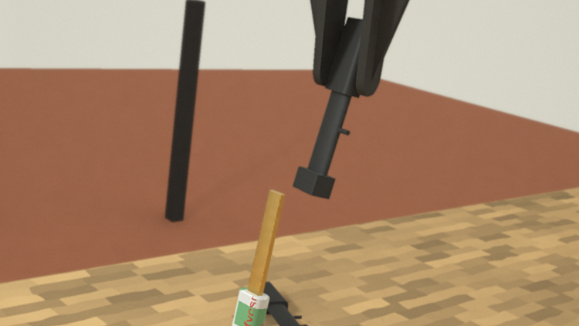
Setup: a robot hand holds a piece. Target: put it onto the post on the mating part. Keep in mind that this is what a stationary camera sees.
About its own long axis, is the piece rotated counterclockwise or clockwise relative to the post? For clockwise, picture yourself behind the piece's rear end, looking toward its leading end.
clockwise
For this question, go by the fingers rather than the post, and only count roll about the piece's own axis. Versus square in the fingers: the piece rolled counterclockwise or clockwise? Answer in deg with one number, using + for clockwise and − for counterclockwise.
27
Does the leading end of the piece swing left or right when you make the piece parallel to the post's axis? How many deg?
right, 5 degrees
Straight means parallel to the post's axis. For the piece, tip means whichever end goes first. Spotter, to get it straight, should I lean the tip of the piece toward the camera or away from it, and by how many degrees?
Away from the camera, 4°
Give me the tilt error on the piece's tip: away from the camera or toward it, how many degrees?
Toward the camera, 4°
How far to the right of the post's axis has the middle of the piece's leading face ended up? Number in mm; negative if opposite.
16.4
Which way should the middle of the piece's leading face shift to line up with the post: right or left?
left
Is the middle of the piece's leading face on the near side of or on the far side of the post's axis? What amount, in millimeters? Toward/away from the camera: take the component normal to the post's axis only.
Unclear from this view: somewhere between 16.0 mm to the near side and 4.0 mm to the near side. A closer look or another angle would help.
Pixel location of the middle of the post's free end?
(276, 192)
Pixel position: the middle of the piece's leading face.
(310, 192)
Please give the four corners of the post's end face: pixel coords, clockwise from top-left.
(268, 189), (273, 190), (285, 194), (280, 194)
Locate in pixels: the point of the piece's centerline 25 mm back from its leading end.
(325, 144)
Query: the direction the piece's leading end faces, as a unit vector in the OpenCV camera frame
[-0.30, 0.95, 0.03]
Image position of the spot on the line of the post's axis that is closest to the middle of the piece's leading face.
(279, 181)
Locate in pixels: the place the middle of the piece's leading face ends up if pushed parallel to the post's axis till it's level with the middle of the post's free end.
(308, 204)
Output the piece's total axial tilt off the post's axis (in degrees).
6 degrees
